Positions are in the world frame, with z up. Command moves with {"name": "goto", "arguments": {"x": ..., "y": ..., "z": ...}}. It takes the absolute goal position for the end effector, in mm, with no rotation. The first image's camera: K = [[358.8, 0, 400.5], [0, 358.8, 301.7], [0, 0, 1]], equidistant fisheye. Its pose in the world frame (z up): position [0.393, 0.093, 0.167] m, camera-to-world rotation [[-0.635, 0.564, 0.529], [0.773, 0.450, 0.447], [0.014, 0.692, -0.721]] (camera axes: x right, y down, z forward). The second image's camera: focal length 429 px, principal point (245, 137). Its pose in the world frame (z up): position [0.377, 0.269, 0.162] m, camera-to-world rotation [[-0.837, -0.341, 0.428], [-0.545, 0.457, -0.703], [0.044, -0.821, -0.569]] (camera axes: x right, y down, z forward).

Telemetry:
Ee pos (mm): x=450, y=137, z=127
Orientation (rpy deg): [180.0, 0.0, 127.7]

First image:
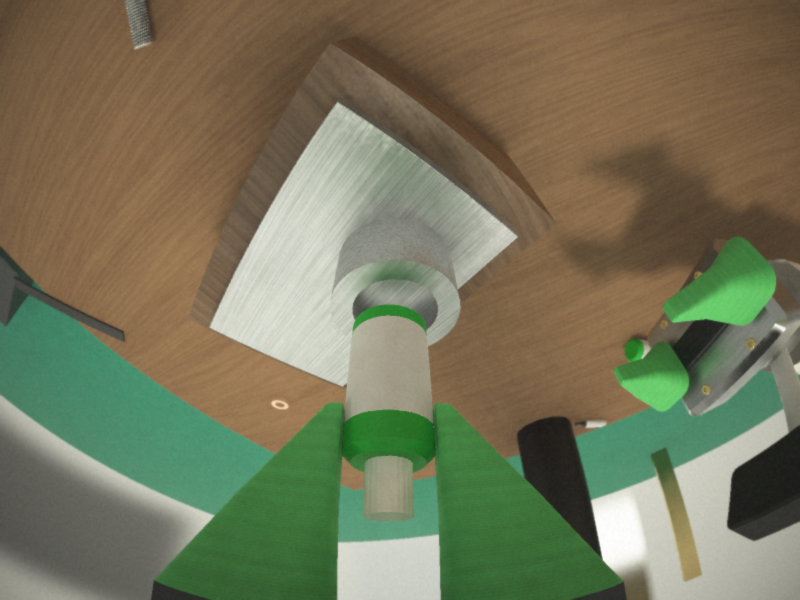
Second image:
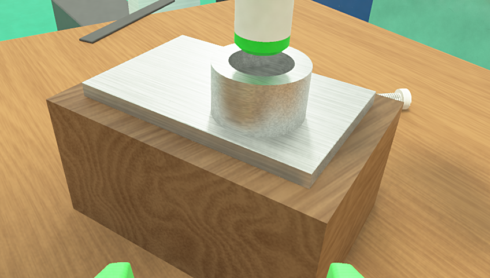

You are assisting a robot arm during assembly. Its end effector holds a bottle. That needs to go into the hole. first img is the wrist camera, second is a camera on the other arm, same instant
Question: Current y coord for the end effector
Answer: 137
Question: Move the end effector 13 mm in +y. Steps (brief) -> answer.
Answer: Now at x=450, y=137, z=127
Move by x=0, y=13, z=0
x: 450 + 0 = 450
y: 137 + 13 = 150
z: 127 + 0 = 127
Final answer: {"name": "goto", "arguments": {"x": 450, "y": 150, "z": 127}}
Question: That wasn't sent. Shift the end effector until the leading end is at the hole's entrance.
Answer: {"name": "goto", "arguments": {"x": 449, "y": 138, "z": 122}}
